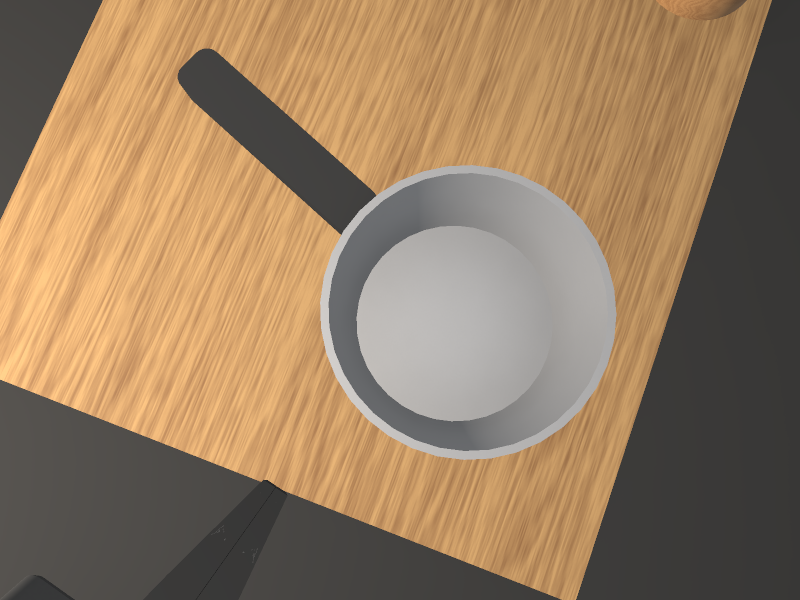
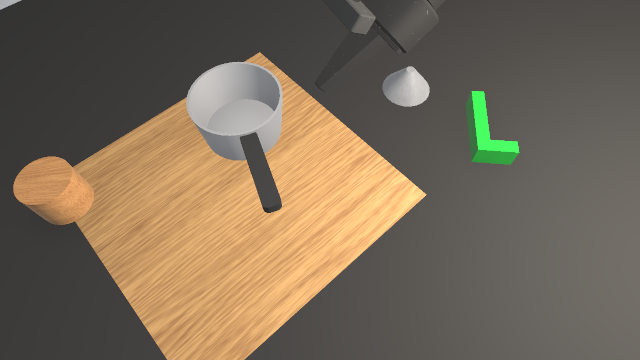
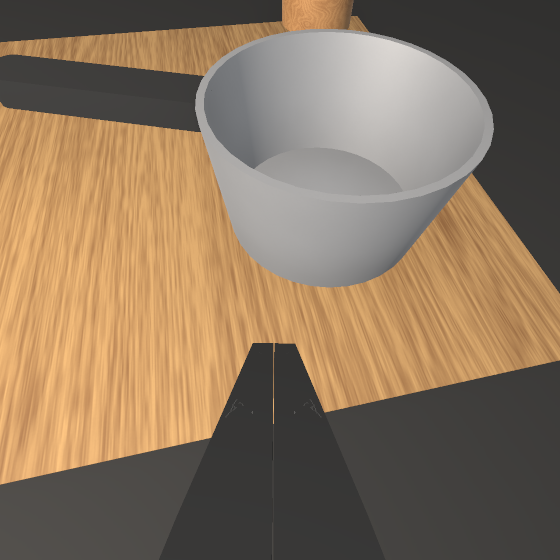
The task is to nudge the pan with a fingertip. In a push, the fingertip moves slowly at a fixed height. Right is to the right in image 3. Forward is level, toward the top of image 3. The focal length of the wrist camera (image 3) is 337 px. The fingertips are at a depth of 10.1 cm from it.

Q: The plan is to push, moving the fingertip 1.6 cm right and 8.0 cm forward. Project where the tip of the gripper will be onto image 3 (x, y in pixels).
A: (312, 176)

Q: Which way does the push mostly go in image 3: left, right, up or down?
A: up

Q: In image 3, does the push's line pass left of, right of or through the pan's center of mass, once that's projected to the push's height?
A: Through it

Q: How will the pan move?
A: It slides along with almost no turn.

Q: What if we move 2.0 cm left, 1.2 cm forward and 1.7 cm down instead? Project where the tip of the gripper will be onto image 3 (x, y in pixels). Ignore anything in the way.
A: (219, 343)

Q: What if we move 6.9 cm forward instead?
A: (275, 194)

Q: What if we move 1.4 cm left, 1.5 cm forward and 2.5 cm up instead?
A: (220, 273)

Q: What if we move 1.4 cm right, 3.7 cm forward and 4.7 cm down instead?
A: (304, 316)

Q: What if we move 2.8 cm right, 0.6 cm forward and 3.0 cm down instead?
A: (346, 371)

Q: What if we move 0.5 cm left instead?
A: (256, 361)

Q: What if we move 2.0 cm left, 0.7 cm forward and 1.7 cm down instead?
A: (216, 358)
